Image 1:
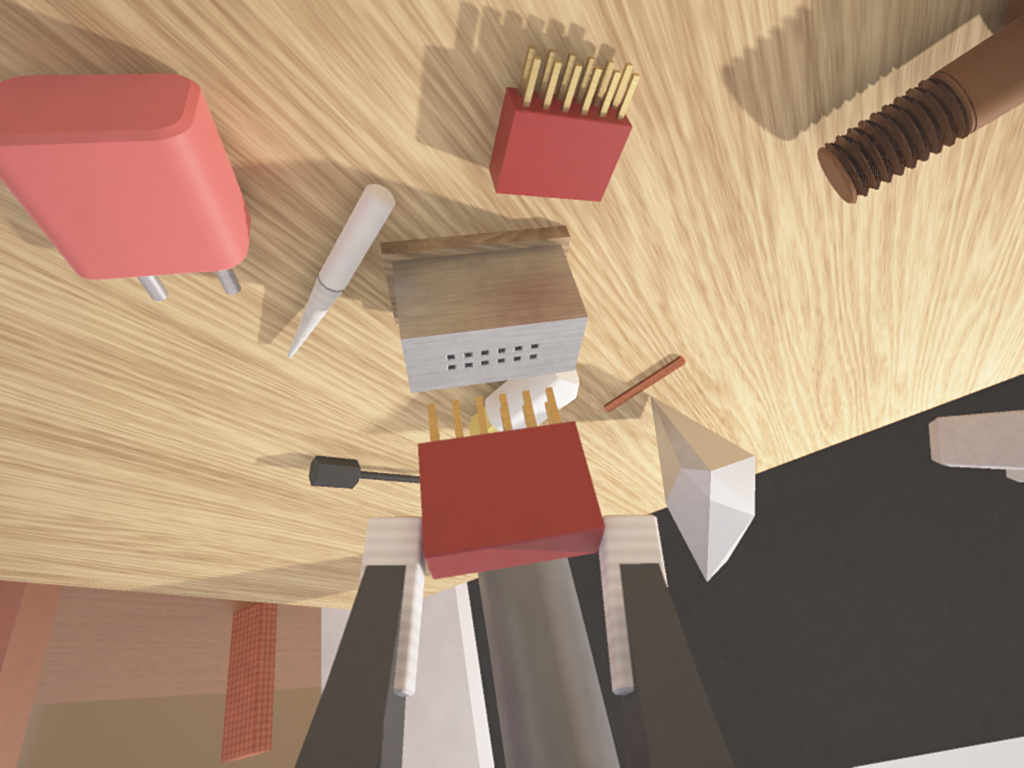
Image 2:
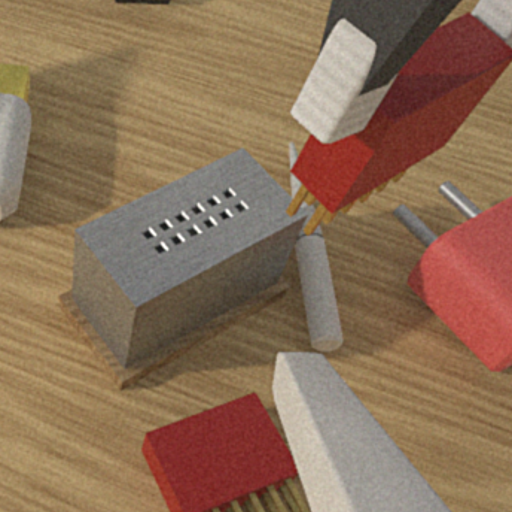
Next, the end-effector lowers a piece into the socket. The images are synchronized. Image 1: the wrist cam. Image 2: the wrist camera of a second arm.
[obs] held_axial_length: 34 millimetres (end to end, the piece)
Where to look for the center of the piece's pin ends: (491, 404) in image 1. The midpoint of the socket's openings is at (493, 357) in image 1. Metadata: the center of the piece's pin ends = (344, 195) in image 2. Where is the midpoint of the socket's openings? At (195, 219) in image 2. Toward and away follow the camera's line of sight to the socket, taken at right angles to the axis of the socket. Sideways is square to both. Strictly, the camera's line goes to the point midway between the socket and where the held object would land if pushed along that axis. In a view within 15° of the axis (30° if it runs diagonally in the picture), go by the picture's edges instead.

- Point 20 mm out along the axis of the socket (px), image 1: (505, 413)
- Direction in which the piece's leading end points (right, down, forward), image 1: [-0.16, -0.77, 0.62]
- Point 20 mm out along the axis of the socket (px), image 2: (209, 164)
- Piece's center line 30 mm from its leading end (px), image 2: (421, 82)
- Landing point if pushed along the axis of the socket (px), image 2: (295, 291)
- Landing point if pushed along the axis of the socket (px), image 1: (467, 290)
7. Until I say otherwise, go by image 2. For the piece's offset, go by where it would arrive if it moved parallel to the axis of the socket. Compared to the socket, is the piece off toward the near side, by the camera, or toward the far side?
Toward the near side, 11.1 mm.
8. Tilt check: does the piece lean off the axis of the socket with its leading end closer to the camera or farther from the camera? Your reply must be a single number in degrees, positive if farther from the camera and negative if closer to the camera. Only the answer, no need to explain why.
0.7
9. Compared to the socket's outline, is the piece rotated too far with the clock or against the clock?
against
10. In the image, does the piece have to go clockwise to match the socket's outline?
Yes.
